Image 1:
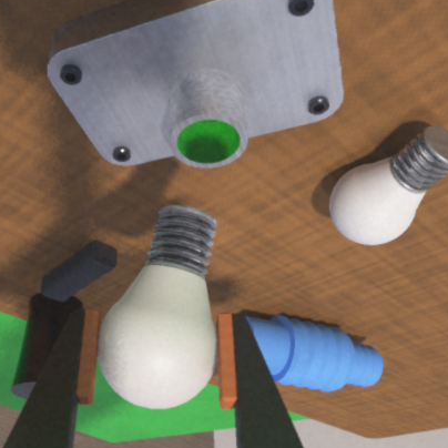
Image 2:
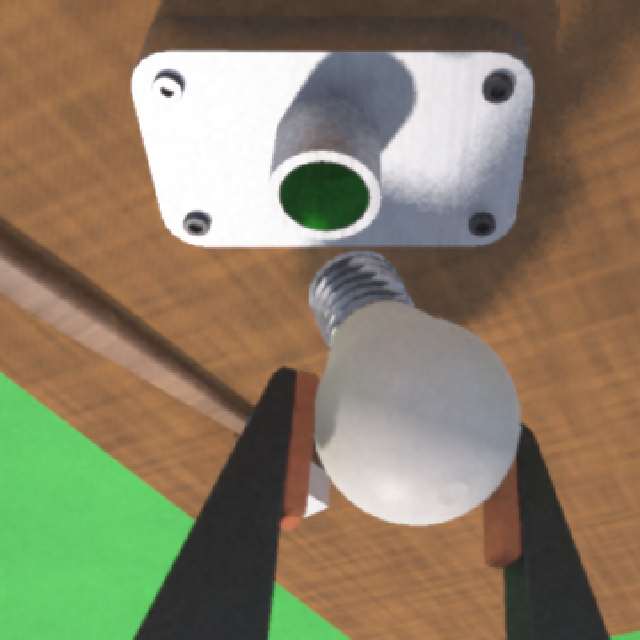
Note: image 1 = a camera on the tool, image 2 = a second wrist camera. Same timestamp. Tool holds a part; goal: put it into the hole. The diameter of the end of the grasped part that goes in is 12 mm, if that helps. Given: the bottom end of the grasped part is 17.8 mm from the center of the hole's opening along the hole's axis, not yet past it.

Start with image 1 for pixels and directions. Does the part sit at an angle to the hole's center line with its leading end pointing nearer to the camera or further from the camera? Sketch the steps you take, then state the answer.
If it were straight, the part would be seen about 55° from end-on
It's seen about 71° from end-on
Its rear end leans 71 - 55 = 16° further from the camera, so its leading end points nearer to the camera
Answer: Nearer

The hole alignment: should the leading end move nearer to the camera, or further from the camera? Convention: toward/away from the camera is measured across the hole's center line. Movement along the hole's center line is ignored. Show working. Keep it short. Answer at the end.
Image 1: leading end at (188, 216), hole at (208, 142)
Image 2: leading end at (352, 287), hole at (324, 197)
Let g be the gap along the axis, d the offset away from image 1's camera, and s the offset to the right in image 1
s ≈ -4.2 mm
In image 1 it looks 13.8 mm out along the axis: 0.73 g + 0.68 d + 0.02 s = 13.8
In image 2 it looks 11.2 mm out along the axis: 0.64 g - 0.75 d - 0.14 s = 11.2
Solving: g = 17.9 mm, d = 1.2 mm
Answer: Nearer

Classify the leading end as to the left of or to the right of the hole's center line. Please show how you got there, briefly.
Leading end at (188, 216), hole at (208, 142)
Gap along the axis ≈ 17.8 mm
Pushed straight in, it lands at (188, 147)
Its miss has a component of 20.2 px to the left
Scale that way ≈ 4.82 px/mm
Offset = 20.2 / 4.82 = 4.2 mm
Answer: Left

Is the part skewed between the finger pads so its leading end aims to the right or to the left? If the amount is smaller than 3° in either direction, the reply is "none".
Right

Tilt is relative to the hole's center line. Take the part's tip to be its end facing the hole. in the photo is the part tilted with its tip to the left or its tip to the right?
right
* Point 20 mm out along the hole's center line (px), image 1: (210, 222)
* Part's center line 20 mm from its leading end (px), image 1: (164, 316)
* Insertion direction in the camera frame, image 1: [0.03, -0.86, 0.50]
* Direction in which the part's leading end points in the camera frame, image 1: [0.24, -0.94, 0.24]
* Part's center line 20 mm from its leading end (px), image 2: (400, 385)
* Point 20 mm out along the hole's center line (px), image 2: (317, 299)
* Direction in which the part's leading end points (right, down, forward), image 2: [-0.30, -0.58, 0.76]
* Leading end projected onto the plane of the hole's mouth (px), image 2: (354, 197)

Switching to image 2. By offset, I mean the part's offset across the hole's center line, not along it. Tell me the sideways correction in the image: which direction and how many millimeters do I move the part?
Left, 4.3 mm

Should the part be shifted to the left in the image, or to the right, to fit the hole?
It should be shifted to the left.
